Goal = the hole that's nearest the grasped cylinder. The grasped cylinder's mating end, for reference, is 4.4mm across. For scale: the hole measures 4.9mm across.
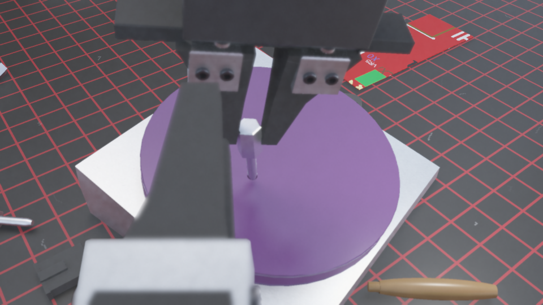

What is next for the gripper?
Swing the grasped cylinder's tail end 12° right and 2° toward the camera, pivoting on its tip. Move the grasped cylinder 2.8 mm away from the camera. Then push it straight in.
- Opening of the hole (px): [252, 175]
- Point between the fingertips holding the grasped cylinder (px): [248, 138]
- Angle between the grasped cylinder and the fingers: 12°
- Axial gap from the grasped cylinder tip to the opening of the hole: 2.5 mm
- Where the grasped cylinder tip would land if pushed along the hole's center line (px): [252, 180]
